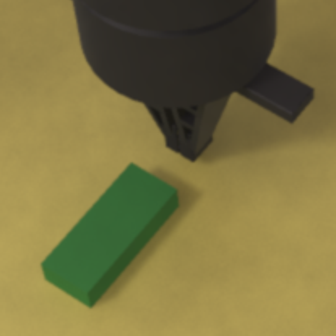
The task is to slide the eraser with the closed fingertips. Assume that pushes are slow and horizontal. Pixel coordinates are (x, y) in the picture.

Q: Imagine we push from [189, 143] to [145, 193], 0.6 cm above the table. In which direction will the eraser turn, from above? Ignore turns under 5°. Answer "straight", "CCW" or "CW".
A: straight
